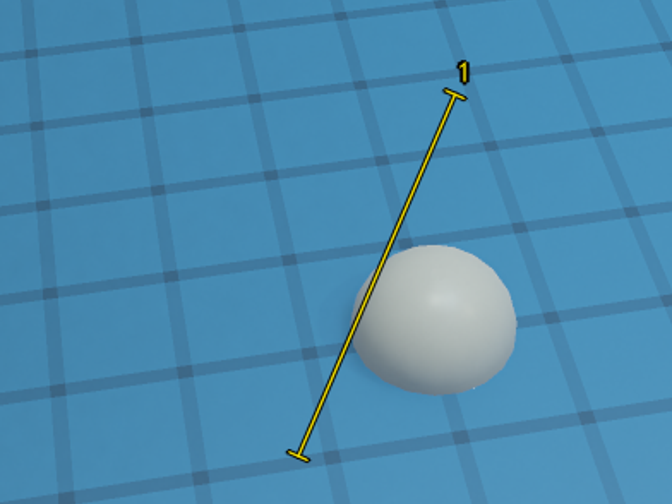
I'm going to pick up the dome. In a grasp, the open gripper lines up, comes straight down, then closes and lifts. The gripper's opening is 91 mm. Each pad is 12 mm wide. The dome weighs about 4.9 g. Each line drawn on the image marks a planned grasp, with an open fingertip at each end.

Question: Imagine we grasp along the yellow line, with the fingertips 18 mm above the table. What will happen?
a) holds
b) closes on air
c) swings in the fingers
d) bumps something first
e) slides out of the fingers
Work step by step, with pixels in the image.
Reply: Open fingertips: (298, 456) and (455, 94)
Way in: clear.
Between the pads: nothing. They close 3 mm short of it.
Answer: b
